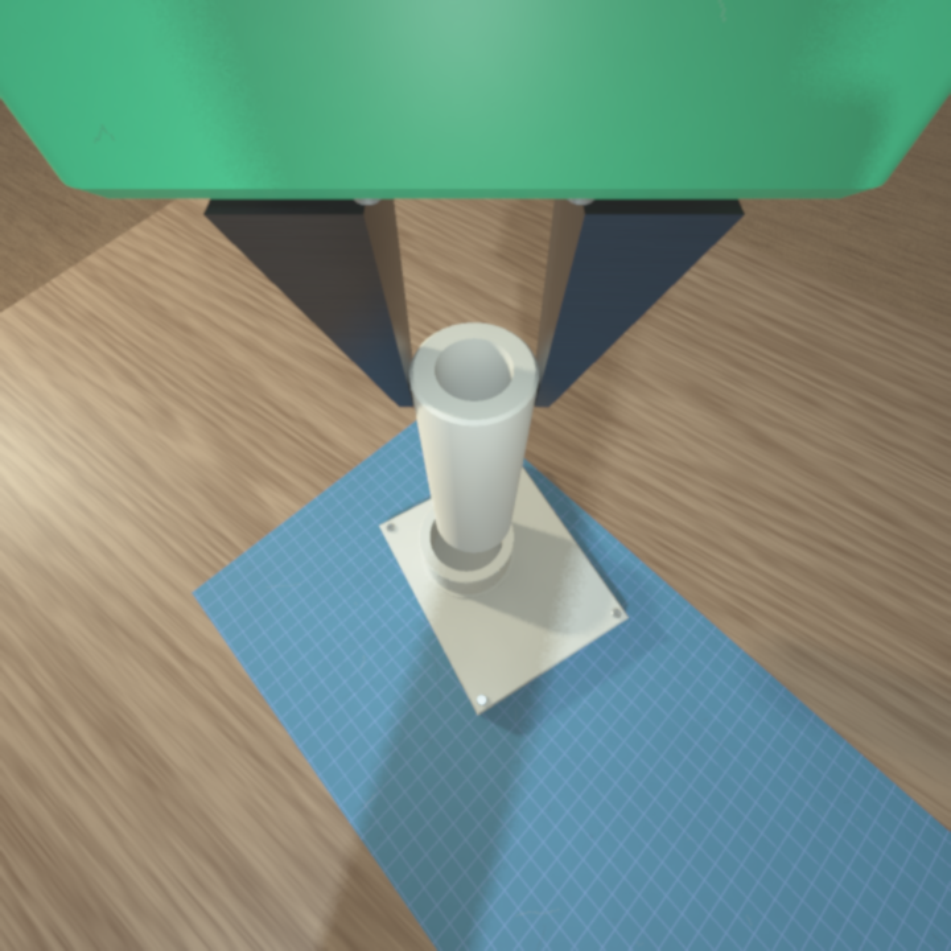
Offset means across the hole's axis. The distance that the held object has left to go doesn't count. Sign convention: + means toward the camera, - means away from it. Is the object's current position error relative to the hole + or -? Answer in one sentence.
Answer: The error is +.

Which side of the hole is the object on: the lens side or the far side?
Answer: the lens side

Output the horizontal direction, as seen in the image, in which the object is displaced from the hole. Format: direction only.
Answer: right

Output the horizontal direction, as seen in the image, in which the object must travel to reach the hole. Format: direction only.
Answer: left
